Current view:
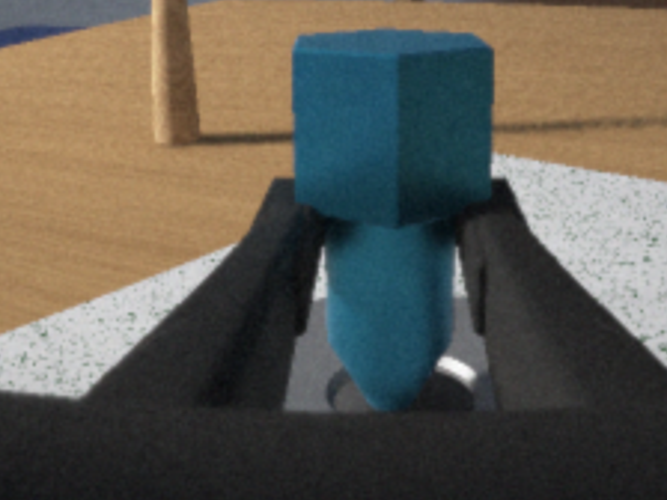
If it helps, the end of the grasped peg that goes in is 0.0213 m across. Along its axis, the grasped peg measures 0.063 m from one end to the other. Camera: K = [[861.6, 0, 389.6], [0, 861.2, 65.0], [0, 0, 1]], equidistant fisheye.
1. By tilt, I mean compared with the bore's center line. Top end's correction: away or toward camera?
toward
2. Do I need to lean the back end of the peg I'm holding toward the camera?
Yes.
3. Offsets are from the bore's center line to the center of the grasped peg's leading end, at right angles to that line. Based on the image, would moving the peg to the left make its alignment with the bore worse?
Yes
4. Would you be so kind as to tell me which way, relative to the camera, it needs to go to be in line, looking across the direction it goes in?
Away from the camera
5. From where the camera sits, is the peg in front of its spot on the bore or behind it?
in front
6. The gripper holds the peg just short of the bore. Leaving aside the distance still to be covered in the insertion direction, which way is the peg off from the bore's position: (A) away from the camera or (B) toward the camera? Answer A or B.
B
